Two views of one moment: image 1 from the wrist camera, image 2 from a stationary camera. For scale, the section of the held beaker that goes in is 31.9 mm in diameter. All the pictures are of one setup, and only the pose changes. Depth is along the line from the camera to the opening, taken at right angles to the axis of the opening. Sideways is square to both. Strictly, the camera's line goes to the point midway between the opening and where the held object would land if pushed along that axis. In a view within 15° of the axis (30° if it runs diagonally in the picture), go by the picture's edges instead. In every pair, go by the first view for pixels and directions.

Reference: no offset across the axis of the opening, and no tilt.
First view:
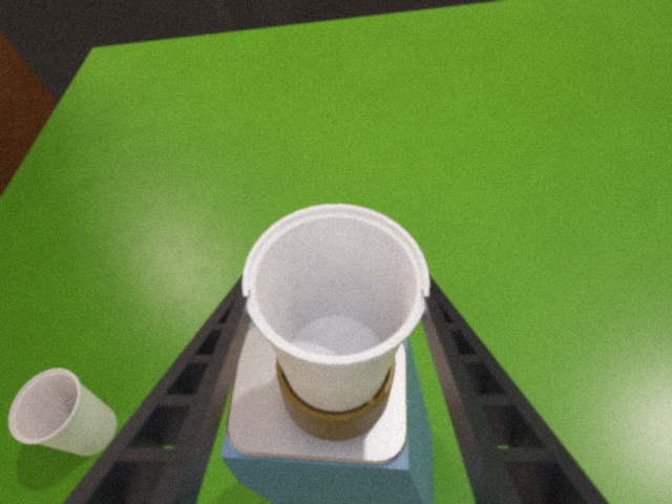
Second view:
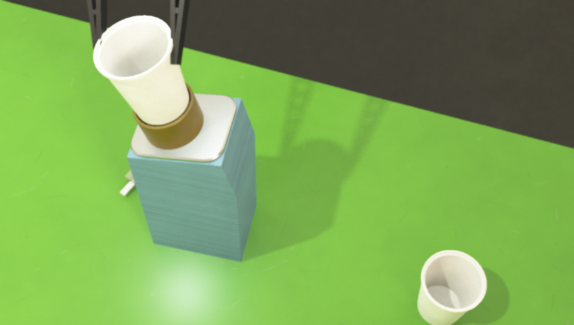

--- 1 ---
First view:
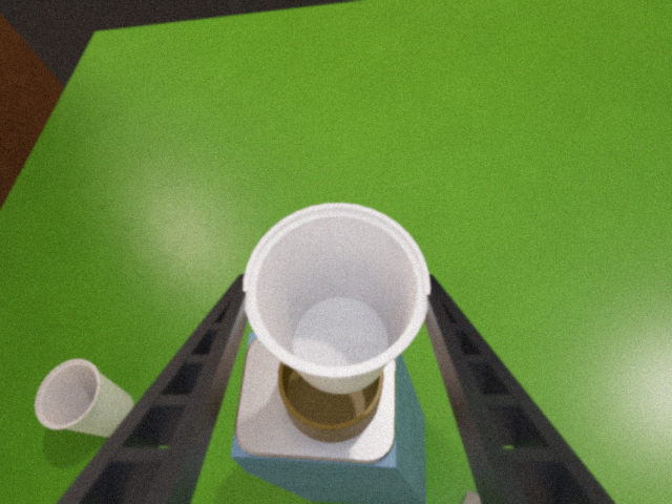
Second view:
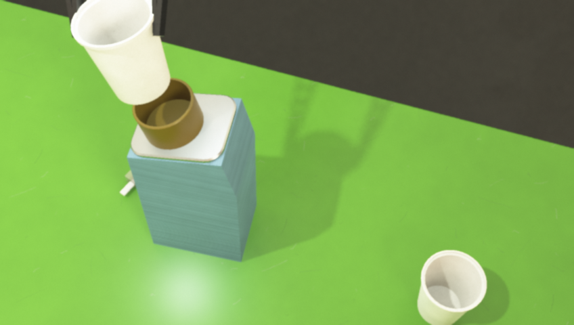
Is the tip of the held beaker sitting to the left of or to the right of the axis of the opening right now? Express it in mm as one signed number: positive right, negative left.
3.6
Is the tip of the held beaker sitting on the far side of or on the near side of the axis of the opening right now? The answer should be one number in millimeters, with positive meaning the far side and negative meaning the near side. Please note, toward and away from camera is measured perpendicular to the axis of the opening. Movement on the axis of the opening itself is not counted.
3.1

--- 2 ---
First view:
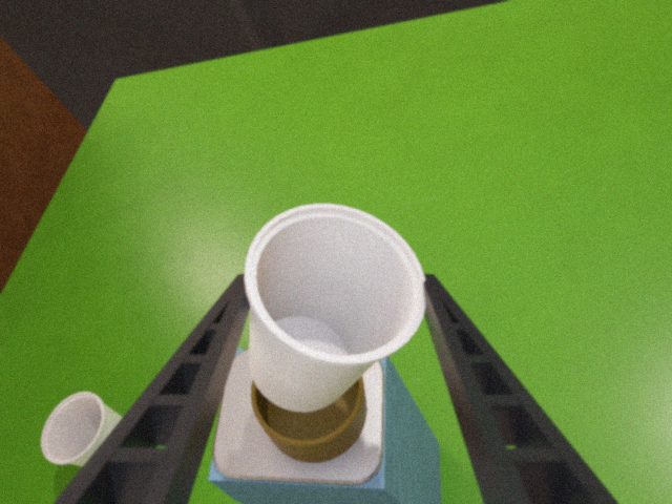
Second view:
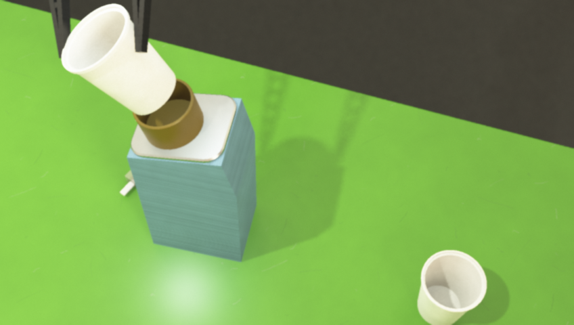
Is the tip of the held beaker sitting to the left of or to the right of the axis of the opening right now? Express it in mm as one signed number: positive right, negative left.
1.3
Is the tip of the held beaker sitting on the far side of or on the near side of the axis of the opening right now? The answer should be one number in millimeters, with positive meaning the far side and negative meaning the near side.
2.6

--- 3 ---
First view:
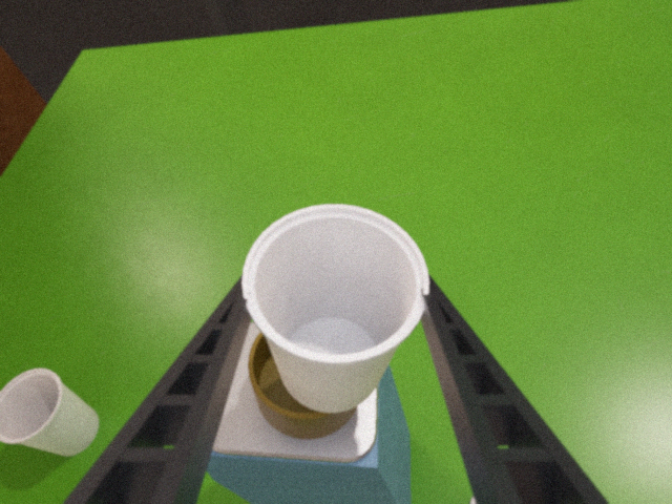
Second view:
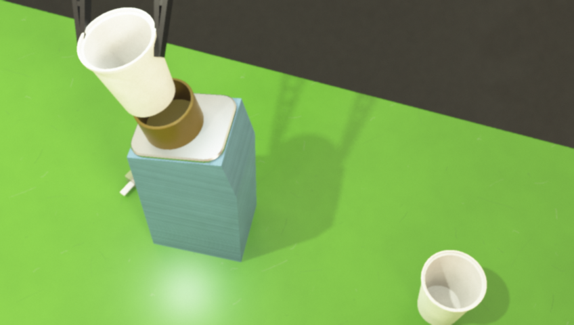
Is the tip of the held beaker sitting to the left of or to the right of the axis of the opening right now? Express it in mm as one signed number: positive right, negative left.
7.6
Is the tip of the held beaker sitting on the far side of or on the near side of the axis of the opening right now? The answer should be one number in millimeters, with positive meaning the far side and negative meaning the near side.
-2.7

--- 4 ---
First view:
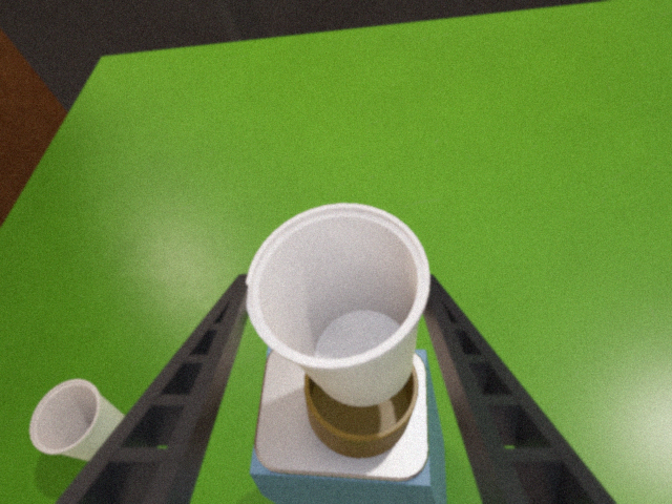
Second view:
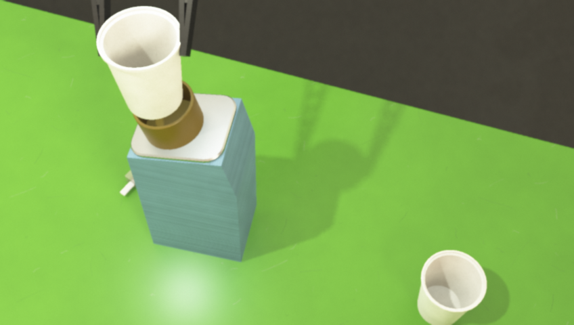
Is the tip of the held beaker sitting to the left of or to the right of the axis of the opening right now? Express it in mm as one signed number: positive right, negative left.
-0.5
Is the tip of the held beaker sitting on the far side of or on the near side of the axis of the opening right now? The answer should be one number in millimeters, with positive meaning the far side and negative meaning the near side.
4.3

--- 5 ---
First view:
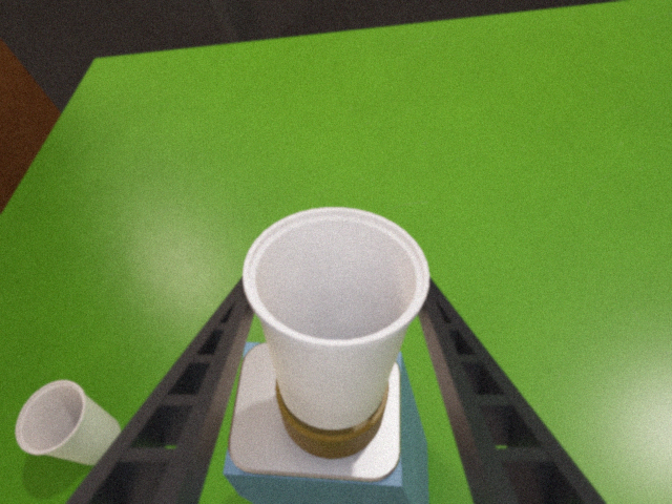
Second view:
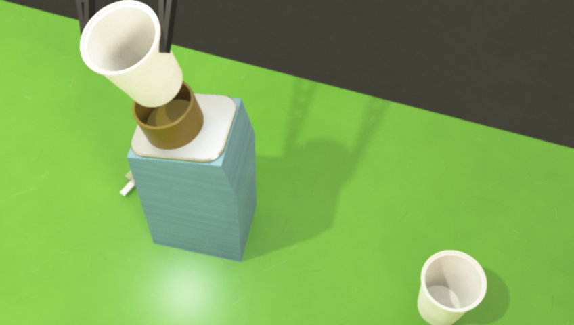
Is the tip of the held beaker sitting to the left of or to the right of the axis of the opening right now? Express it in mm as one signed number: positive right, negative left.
0.0
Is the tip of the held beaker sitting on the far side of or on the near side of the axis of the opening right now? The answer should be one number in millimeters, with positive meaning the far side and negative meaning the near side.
-4.3
